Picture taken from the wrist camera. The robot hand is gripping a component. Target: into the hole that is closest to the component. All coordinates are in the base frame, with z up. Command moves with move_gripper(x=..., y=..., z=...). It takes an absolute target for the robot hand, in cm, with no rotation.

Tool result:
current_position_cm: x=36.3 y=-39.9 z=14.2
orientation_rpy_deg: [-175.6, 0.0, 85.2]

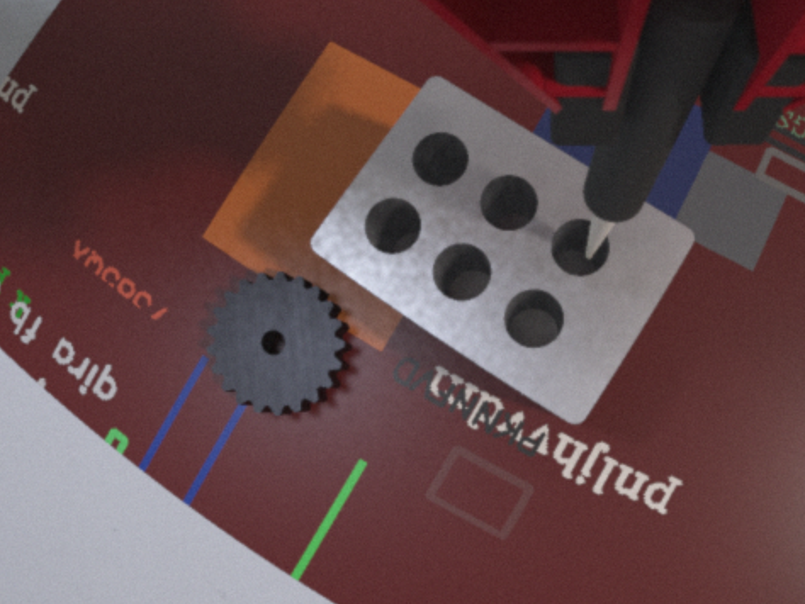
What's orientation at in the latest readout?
[-175.6, 0.0, 85.2]
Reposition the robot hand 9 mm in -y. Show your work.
Now at x=36.3 y=-39.9 z=14.2
Move by x=0.0 y=-0.9 z=0.0
x: 36.3 + 0.0 = 36.3
y: -39.9 - 0.9 = -40.8
z: 14.2 + 0.0 = 14.2
Final answer: move_gripper(x=36.3, y=-40.8, z=14.2)
